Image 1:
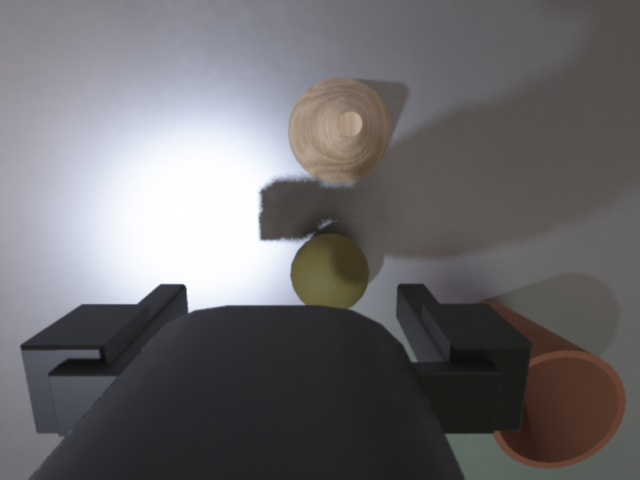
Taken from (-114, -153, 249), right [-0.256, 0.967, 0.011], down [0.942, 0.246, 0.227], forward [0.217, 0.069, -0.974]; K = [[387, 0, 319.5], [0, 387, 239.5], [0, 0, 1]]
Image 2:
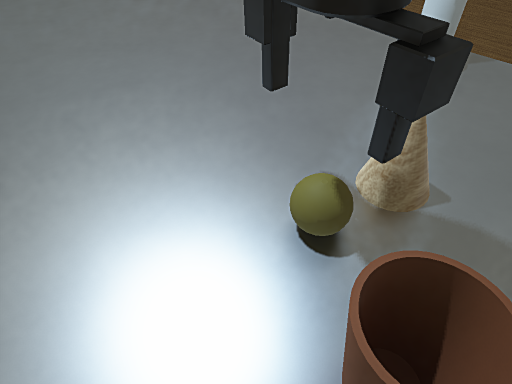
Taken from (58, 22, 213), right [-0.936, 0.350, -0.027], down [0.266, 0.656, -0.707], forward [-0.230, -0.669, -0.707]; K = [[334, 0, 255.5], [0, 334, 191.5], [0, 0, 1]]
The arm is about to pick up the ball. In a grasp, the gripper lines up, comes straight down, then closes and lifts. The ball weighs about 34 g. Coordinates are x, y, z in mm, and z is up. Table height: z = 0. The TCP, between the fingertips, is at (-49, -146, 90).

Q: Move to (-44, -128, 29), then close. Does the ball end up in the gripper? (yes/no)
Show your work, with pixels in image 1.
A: Open fingertips: (249, 276) and (401, 275)
Their height above the table: 29 mm
Way in: clear.
The fingers overlap it by 19 mm from their tips.
Width at the pads: 46 mm
Once gripped, the pads press on it about 10° from head-on.
Weight: about 34 g
Center of mass: (329, 273), 1 mm horizontally from the middle of where it's gripped
The pads can hold that.
Answer: yes
